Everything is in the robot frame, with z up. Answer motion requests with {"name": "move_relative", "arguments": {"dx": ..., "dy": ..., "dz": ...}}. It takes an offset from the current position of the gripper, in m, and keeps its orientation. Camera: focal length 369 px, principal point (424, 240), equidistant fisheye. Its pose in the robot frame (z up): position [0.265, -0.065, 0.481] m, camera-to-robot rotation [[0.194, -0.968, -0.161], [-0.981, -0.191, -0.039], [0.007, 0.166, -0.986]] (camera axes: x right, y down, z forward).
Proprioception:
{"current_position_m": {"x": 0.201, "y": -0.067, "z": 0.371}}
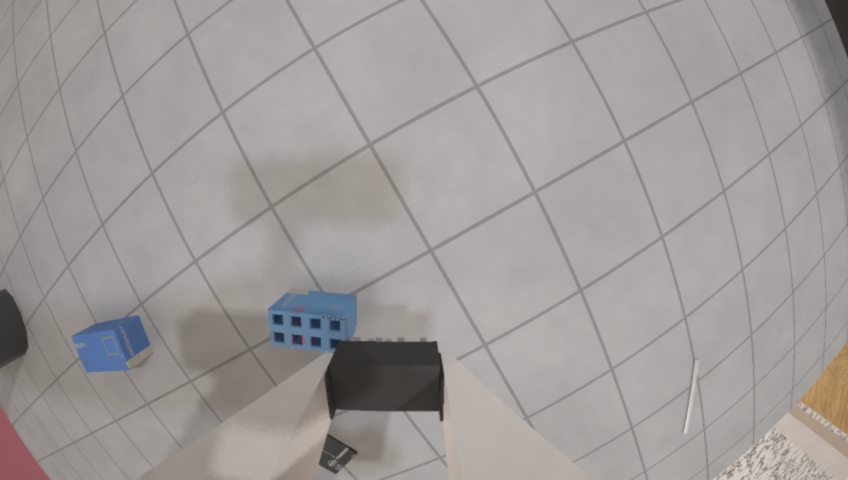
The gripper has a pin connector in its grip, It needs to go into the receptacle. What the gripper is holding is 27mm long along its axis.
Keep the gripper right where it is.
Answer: {"name": "move_relative", "arguments": {"dx": 0.000, "dy": 0.000, "dz": 0.000}}
